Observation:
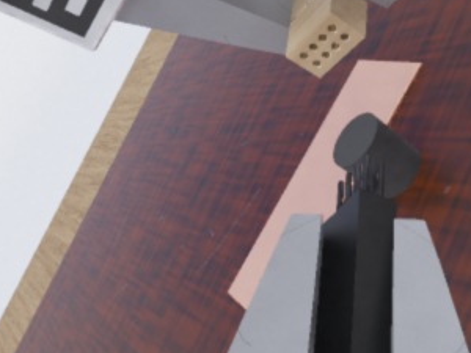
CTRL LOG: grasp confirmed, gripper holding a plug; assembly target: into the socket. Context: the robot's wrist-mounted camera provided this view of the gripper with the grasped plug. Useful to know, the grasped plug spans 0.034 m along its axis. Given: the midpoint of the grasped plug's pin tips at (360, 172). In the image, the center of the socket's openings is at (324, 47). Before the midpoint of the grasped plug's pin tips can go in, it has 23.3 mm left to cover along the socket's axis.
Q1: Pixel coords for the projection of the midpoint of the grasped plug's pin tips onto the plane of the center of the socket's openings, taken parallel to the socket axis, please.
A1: (367, 59)
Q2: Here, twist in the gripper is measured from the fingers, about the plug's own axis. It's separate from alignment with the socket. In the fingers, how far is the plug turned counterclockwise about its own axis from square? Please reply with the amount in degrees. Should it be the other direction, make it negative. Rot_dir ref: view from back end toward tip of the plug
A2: -28
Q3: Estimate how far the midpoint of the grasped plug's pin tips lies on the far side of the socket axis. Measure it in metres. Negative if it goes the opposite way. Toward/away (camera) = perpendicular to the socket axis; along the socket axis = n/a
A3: 0.0017
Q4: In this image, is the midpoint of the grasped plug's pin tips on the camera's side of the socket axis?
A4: no
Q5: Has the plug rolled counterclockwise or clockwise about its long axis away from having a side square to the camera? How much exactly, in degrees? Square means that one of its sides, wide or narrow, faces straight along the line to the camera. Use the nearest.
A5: 28 degrees clockwise
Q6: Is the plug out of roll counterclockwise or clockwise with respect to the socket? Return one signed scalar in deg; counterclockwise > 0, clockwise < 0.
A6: 10
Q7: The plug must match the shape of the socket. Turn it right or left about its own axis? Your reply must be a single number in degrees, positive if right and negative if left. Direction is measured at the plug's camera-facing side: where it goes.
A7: 10
